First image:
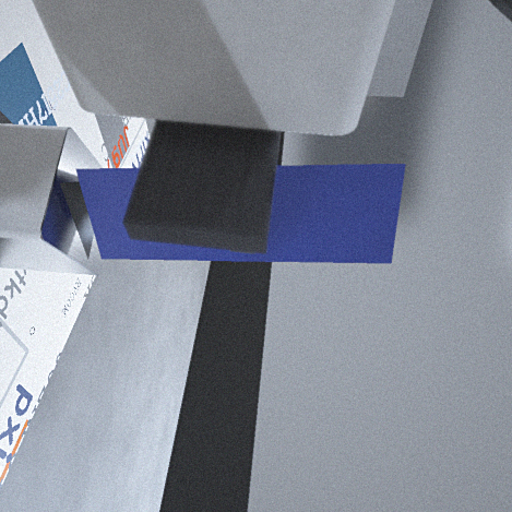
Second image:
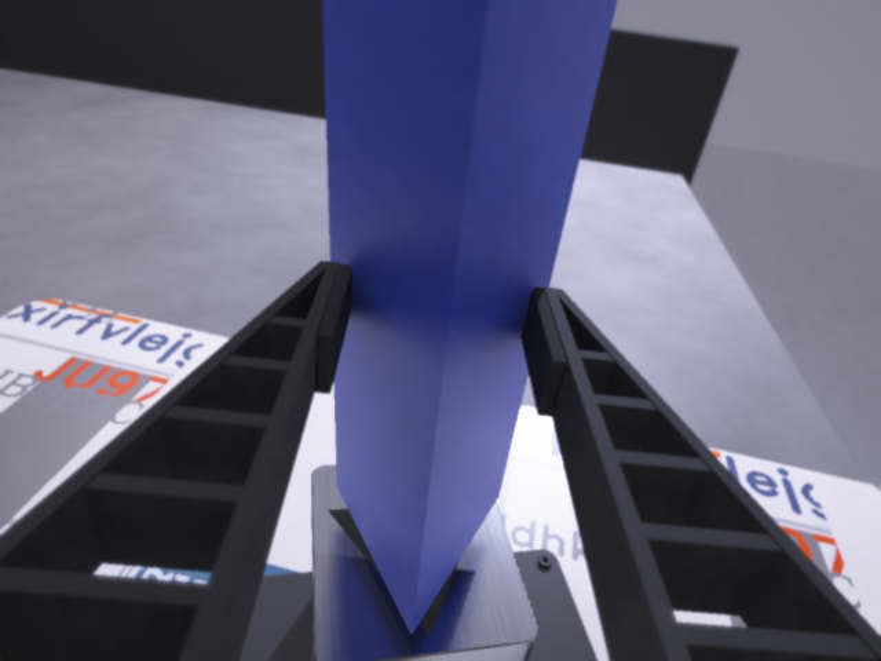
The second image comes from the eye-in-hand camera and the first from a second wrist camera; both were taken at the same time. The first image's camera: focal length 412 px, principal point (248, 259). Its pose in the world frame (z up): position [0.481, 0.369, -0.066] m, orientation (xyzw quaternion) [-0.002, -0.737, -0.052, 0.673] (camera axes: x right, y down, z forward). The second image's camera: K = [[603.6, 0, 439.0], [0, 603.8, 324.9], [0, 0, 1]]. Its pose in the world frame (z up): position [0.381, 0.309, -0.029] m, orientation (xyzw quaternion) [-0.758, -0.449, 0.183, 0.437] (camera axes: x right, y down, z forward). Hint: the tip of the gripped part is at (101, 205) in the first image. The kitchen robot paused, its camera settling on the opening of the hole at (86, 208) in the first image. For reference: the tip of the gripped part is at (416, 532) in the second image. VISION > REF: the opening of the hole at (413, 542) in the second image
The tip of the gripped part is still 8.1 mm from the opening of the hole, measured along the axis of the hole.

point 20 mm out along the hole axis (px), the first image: (130, 211)
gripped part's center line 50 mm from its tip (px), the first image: (215, 204)
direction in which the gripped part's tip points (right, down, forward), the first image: [-0.99, -0.02, 0.14]
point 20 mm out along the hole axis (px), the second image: (421, 487)
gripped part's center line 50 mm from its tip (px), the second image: (433, 374)
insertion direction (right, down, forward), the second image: [-0.11, 0.83, 0.55]
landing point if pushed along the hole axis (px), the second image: (413, 554)
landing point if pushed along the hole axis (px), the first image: (83, 203)
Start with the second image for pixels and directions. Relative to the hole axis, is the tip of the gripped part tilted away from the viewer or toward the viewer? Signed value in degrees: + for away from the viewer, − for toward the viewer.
4
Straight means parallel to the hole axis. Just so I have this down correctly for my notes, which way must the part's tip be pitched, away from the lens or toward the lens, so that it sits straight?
Toward
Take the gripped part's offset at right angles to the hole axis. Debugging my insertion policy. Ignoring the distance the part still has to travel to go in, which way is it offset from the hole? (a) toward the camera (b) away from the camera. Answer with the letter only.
a
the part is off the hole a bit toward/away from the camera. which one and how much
toward, 3.4 mm
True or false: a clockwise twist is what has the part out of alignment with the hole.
True
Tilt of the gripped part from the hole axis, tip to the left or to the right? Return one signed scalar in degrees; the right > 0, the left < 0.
1
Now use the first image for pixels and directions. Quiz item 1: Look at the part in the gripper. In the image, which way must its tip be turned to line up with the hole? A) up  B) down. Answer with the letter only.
A
